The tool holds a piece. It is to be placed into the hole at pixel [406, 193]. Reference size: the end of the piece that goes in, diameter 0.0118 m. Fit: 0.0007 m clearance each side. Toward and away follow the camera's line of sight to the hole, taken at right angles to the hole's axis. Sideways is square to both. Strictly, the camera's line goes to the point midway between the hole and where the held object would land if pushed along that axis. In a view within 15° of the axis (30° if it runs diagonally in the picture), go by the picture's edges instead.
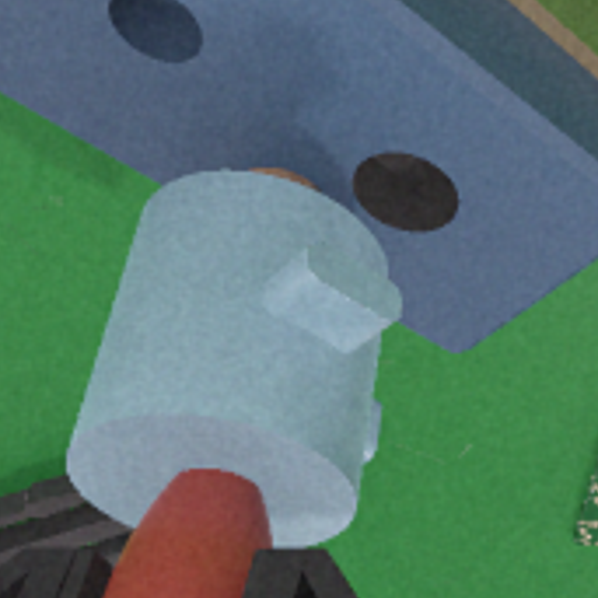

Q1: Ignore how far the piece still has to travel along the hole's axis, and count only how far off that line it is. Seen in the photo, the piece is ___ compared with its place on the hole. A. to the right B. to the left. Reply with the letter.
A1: B
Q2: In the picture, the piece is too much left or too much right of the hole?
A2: Too much left
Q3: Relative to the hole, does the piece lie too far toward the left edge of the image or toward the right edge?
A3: It lies too far toward the left edge.
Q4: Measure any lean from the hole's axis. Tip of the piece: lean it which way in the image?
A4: Right
